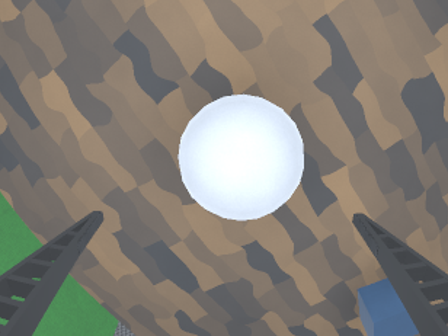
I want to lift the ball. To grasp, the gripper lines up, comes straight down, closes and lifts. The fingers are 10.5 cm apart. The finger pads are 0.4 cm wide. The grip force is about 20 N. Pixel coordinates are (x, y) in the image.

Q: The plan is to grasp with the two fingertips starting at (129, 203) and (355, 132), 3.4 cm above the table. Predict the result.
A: It's held firmly, and lifts cleanly.
